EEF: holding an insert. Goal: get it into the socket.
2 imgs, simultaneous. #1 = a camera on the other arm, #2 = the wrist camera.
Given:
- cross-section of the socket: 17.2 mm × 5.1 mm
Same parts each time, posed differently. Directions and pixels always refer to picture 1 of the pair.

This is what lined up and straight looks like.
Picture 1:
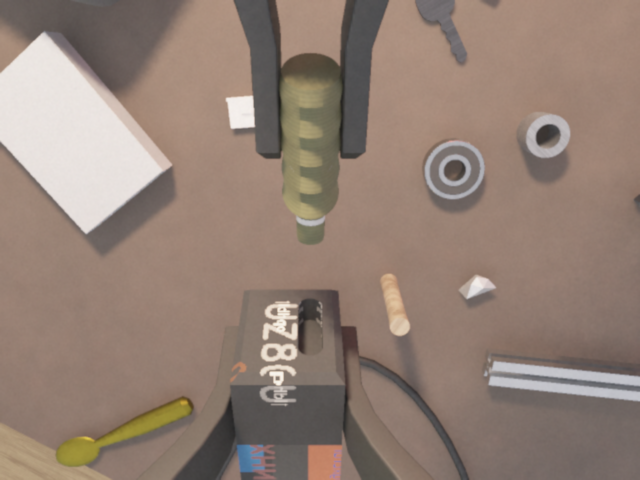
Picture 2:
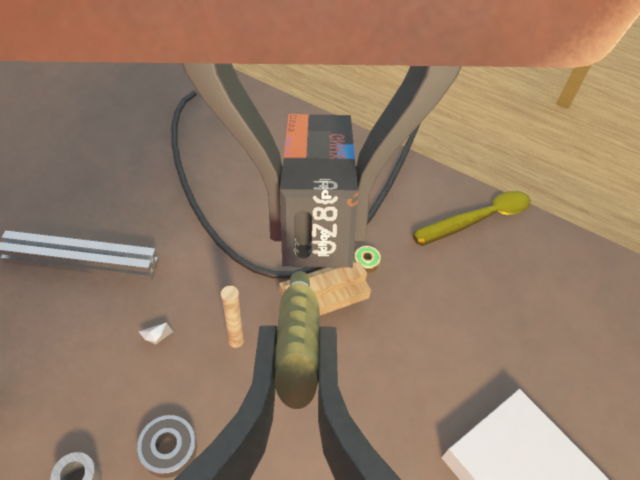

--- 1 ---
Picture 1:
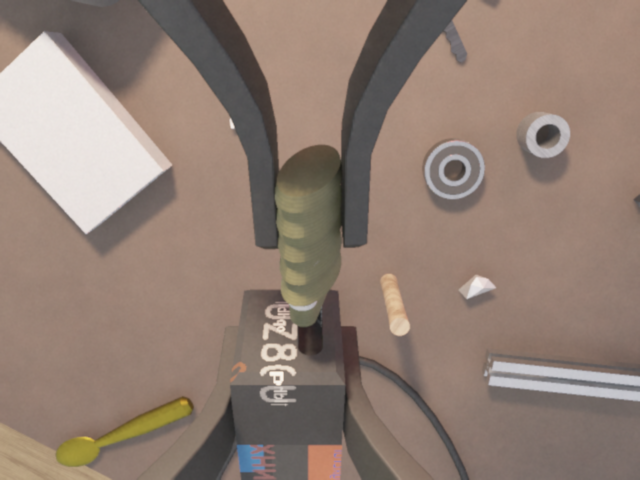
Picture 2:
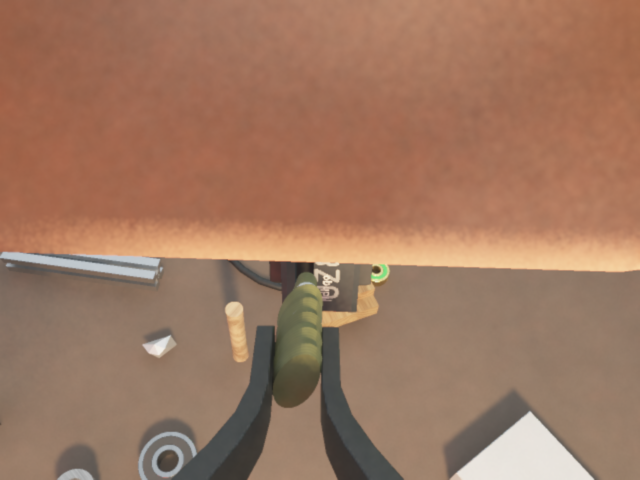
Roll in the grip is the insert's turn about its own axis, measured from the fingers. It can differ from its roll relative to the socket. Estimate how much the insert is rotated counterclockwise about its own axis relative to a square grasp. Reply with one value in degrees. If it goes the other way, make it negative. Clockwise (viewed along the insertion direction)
-17
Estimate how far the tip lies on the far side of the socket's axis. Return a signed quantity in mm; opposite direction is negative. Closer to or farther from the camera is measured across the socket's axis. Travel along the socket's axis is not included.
-5.0
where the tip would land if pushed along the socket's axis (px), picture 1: (312, 342)

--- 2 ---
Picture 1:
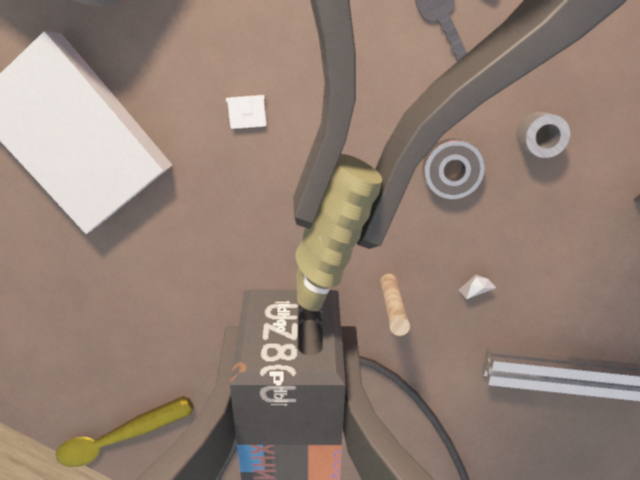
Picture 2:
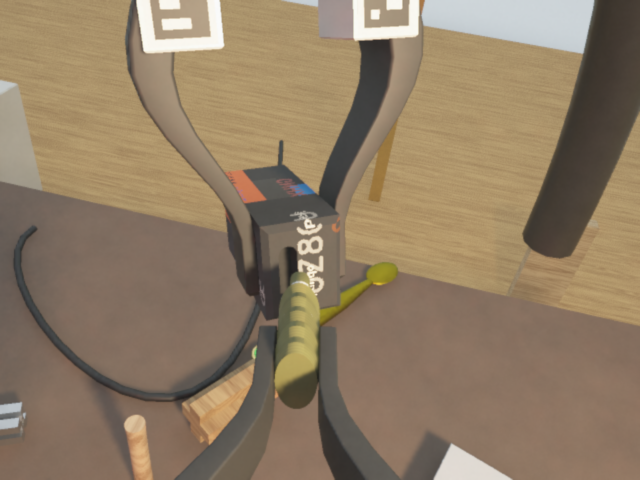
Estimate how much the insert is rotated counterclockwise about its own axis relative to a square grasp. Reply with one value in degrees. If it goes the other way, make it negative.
0
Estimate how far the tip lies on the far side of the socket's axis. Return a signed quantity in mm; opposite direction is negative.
+2.0
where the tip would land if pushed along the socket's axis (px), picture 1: (307, 318)
